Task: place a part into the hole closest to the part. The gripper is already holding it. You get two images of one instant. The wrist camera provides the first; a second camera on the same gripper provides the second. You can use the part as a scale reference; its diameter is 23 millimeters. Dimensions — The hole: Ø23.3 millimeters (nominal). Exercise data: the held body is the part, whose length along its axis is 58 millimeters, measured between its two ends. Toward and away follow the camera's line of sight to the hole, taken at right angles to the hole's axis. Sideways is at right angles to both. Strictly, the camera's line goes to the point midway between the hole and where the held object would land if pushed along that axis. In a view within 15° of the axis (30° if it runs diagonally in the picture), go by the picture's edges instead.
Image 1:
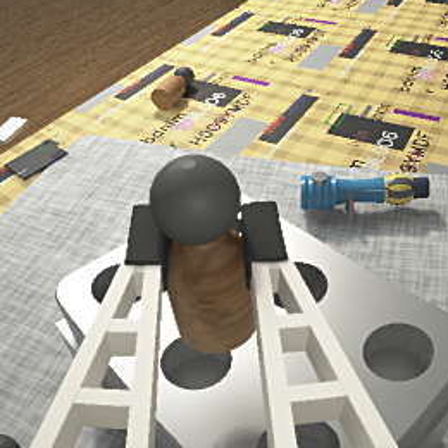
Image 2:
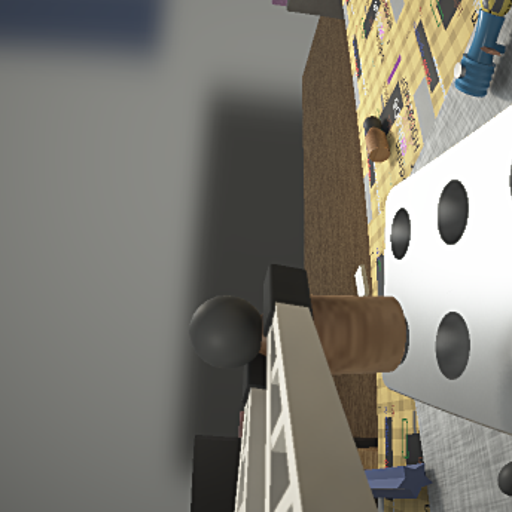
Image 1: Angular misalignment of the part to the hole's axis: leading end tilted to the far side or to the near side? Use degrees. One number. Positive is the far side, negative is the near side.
1
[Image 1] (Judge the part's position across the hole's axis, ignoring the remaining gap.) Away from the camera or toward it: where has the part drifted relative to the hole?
Toward it
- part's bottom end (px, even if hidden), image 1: (217, 321)
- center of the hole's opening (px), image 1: (195, 360)
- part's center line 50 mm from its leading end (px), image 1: (193, 191)
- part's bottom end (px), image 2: (390, 333)
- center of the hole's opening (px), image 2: (451, 345)
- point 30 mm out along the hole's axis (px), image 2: (367, 348)
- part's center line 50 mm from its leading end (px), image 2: (218, 331)
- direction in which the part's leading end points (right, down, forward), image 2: [0.99, 0.09, 0.12]
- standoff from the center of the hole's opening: 26.0 mm
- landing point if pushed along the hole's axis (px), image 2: (465, 331)
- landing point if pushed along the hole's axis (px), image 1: (225, 366)
